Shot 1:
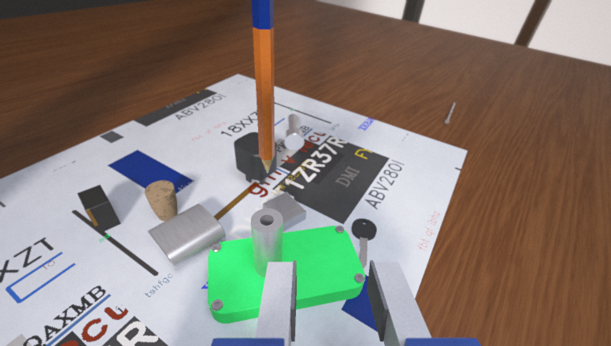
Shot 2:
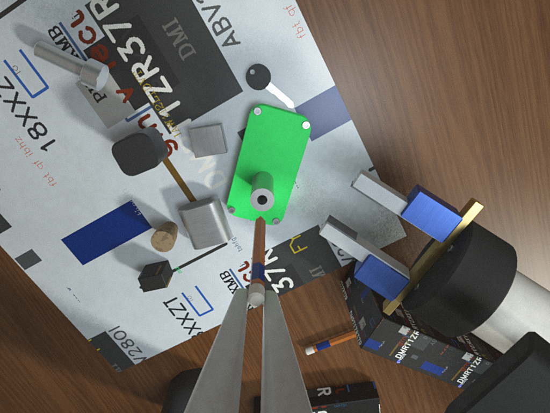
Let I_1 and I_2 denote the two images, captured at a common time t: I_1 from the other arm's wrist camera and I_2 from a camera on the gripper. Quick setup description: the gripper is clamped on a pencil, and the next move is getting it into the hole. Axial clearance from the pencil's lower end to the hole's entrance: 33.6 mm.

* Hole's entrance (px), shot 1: (266, 220)
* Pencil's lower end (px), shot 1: (267, 172)
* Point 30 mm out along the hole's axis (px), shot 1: (265, 179)
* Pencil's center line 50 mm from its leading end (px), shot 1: (264, 72)
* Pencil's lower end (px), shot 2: (260, 216)
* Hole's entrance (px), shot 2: (262, 199)
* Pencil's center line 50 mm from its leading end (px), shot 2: (258, 252)
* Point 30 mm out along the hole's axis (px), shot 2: (261, 215)
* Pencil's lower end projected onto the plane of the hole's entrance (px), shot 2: (261, 198)
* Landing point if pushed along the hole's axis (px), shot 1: (268, 218)

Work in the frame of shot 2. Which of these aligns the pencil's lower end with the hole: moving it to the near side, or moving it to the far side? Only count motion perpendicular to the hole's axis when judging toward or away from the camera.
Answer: Far side

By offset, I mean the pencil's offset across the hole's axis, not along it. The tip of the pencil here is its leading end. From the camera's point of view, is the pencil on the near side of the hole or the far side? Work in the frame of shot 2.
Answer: The near side.
